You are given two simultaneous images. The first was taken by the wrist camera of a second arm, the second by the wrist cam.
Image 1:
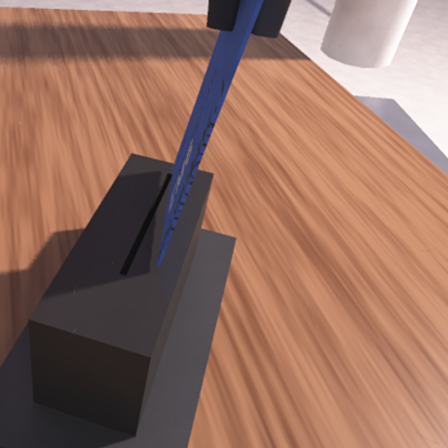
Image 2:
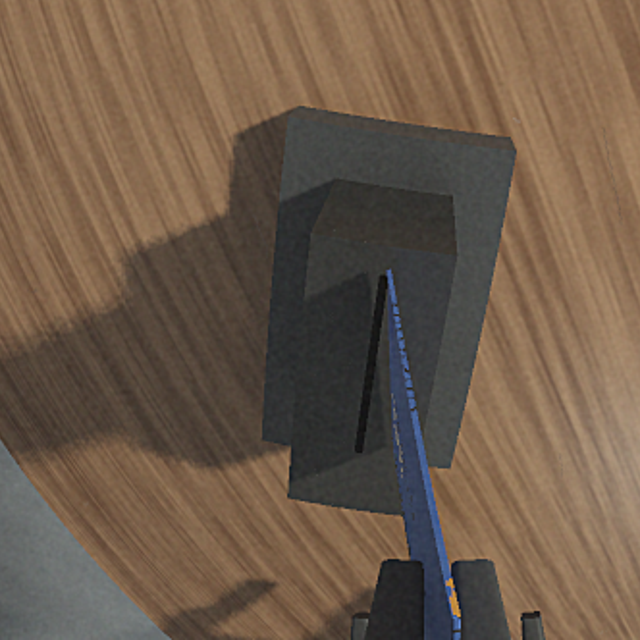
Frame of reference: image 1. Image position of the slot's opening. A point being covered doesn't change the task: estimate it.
(149, 217)
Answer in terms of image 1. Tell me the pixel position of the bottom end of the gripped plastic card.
(168, 207)
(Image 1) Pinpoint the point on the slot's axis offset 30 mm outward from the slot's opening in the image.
(161, 135)
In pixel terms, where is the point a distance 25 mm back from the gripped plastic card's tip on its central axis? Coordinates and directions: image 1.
(191, 143)
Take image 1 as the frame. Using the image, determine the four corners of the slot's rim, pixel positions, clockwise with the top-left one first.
(167, 173), (172, 174), (126, 275), (119, 273)
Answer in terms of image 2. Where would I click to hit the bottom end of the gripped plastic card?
(391, 367)
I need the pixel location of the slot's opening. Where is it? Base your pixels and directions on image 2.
(369, 372)
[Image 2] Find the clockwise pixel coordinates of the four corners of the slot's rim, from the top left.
(379, 275), (388, 276), (362, 452), (354, 451)
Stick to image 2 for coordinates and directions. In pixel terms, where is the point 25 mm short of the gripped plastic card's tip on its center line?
(402, 438)
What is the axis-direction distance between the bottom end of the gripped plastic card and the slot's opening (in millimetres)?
2.6
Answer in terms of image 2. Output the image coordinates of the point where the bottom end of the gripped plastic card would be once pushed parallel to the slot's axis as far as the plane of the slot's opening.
(392, 361)
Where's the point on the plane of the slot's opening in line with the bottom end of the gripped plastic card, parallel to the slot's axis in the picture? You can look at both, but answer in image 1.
(166, 213)
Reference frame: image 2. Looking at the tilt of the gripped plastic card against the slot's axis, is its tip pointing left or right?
left
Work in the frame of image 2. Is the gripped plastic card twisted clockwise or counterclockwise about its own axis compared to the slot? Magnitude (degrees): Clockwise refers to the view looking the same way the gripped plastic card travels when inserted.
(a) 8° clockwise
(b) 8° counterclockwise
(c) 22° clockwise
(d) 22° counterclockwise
b
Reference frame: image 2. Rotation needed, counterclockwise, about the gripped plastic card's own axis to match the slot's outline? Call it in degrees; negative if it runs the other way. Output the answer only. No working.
-8
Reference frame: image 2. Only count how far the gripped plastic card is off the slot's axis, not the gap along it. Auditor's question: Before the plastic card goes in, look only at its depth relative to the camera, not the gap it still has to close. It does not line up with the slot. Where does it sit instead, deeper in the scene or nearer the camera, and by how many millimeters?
Nearer the camera, 4.2 mm
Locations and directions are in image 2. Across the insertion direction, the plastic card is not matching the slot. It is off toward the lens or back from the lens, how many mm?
Toward the lens, 4.2 mm.
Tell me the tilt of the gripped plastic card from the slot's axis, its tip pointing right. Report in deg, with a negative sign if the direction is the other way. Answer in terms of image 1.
-8
